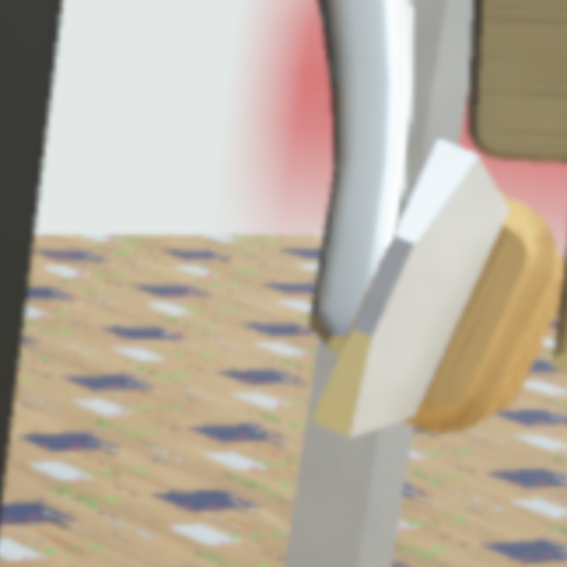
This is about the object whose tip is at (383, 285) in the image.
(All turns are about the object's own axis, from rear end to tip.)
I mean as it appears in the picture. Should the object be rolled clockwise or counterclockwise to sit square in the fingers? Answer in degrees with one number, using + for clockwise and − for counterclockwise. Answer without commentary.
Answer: -19
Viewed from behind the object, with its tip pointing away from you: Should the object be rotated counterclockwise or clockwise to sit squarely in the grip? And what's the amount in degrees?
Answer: Clockwise, 19°
